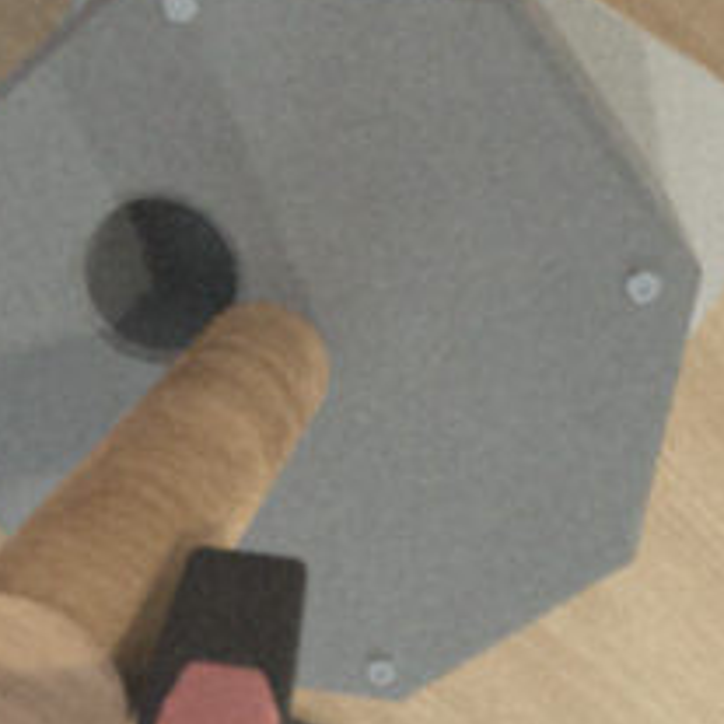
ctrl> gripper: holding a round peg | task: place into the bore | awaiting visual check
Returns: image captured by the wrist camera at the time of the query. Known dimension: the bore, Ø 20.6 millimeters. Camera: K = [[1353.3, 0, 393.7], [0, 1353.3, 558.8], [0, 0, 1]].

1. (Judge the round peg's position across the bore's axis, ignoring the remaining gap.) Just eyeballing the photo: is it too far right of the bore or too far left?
It's too far right.
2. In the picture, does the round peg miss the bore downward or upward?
It misses downward in the picture.
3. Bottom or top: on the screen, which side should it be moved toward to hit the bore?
top
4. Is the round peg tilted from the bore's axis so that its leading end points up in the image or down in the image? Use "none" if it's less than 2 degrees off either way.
none
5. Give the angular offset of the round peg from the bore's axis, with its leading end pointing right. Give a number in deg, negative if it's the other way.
4.0
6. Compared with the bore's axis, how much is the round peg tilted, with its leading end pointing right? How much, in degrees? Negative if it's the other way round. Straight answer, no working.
4.0
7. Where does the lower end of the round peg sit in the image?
(264, 366)
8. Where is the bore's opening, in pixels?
(157, 279)
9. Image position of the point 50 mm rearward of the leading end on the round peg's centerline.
(147, 521)
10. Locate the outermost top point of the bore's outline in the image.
(151, 200)
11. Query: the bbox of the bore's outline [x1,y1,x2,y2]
[80, 200, 235, 353]
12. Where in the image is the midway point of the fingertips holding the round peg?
(80, 590)
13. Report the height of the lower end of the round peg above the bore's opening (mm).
0.8 mm
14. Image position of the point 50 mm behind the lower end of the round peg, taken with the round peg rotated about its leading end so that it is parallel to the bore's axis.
(181, 529)
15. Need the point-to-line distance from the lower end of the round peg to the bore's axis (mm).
17.8 mm
